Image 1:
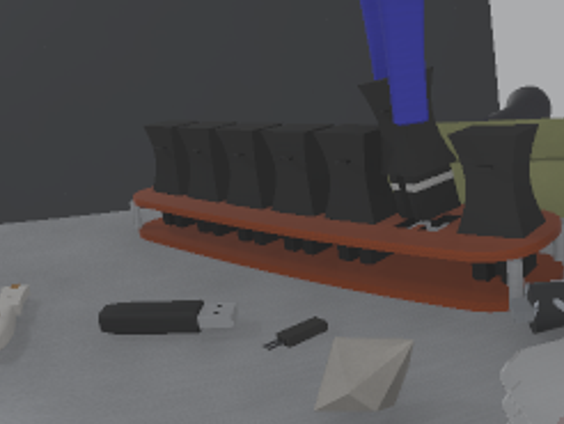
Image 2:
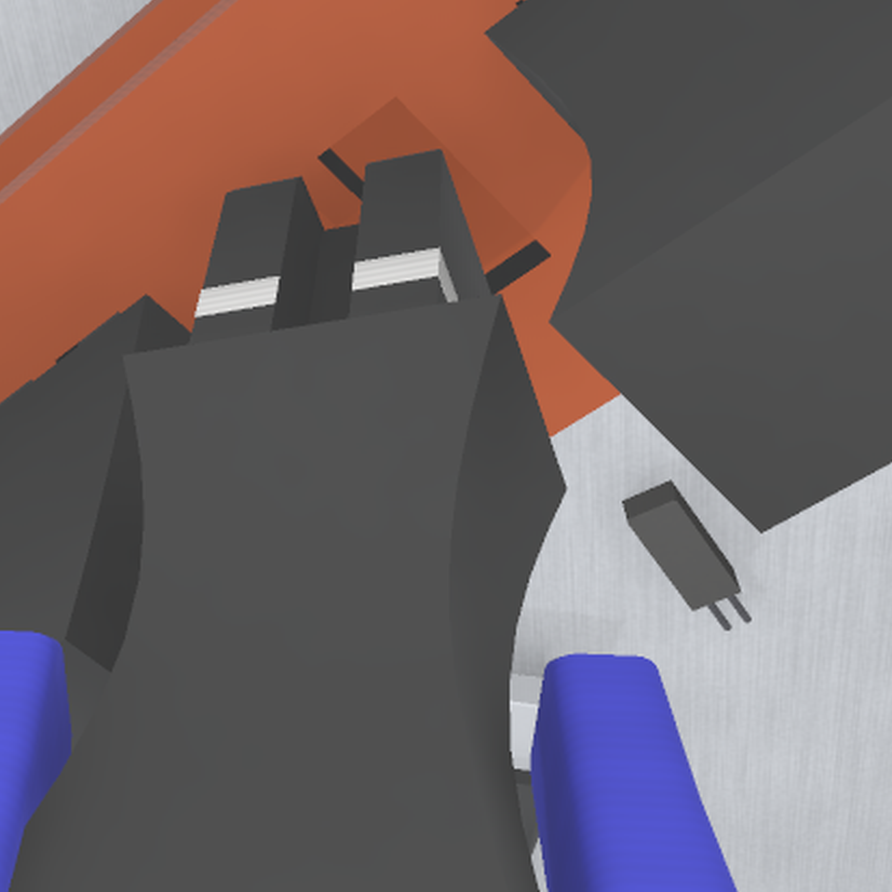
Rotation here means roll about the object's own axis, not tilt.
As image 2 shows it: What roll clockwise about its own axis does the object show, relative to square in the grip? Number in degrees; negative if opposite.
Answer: -20
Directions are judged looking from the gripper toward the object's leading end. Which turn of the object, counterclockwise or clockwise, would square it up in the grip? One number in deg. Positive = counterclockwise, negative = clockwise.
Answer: -20
